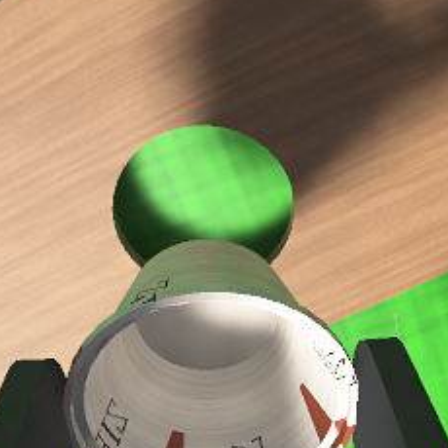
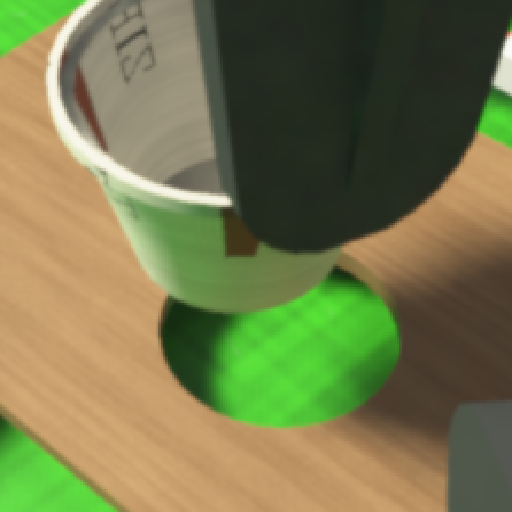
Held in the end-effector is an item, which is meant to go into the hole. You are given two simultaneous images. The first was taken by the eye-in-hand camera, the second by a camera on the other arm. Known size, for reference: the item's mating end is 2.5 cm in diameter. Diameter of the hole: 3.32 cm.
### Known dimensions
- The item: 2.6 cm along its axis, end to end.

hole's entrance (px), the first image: (203, 212)
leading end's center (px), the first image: (206, 308)
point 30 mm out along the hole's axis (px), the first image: (201, 299)
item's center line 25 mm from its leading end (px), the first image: (211, 412)
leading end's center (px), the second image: (237, 230)
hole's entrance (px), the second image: (279, 325)
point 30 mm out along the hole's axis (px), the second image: (285, 169)
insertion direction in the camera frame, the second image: [0.02, 0.65, 0.76]
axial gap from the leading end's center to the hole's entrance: 22.6 mm
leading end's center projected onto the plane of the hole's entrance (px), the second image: (238, 342)
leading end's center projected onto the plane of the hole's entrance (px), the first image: (207, 243)
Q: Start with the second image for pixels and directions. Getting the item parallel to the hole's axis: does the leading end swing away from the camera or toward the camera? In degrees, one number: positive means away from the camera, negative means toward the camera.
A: -2
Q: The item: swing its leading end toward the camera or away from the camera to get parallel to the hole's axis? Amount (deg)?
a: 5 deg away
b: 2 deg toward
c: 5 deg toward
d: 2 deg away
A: b
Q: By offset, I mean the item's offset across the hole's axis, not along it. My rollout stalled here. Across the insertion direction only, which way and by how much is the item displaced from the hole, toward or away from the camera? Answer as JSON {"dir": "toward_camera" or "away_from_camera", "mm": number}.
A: {"dir": "toward_camera", "mm": 3.0}
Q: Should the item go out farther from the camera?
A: Yes
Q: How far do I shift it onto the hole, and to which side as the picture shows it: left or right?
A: 5.5 mm to the right
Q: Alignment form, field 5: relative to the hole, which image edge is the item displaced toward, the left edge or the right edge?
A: Left edge
